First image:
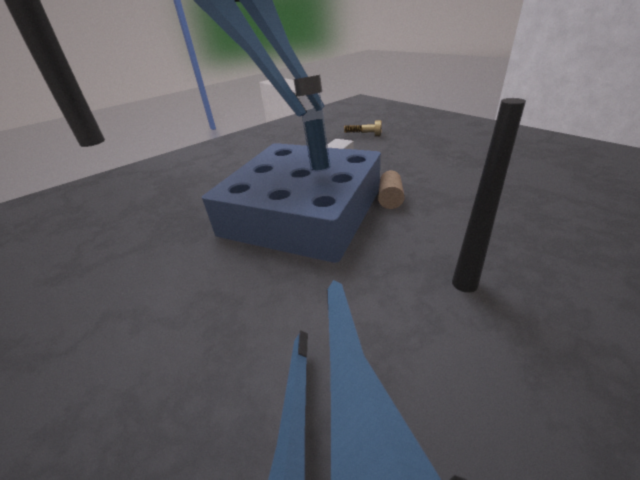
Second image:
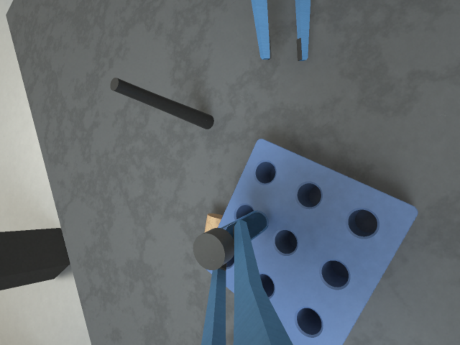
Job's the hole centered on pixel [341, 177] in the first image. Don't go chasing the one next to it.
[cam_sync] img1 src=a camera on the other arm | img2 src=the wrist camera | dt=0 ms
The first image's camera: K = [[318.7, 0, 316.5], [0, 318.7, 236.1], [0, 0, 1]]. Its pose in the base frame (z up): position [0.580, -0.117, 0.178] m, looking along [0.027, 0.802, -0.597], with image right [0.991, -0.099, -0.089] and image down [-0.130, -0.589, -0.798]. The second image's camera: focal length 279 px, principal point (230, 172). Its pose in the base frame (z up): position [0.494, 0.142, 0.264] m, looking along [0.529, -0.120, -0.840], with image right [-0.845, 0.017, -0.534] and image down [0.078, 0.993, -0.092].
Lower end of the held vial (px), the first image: (320, 168)
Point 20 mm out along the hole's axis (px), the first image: (341, 156)
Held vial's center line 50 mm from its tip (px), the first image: (312, 111)
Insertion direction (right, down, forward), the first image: [0.09, 0.80, 0.60]
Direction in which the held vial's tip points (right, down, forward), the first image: [0.16, 0.88, 0.44]
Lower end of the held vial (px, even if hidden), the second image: (258, 221)
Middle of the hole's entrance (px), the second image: (244, 215)
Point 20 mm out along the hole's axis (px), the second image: (232, 216)
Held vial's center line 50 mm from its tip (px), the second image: (229, 238)
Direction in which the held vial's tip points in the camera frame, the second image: [0.48, -0.09, 0.87]
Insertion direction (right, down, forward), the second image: [0.53, 0.09, 0.84]
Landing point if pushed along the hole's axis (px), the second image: (263, 220)
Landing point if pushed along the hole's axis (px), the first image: (321, 177)

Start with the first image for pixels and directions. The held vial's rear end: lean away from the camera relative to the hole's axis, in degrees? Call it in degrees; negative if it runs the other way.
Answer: 10

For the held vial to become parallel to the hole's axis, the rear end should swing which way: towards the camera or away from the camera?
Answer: Towards

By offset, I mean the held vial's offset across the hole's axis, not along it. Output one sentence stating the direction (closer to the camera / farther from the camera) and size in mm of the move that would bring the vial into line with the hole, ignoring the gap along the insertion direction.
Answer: Move it 2.1 mm closer to the camera.

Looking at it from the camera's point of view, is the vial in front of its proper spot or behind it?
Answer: behind

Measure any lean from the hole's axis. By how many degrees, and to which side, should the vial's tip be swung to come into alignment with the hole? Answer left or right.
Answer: 4 degrees, left

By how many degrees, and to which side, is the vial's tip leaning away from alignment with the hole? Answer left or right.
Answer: 4 degrees, right
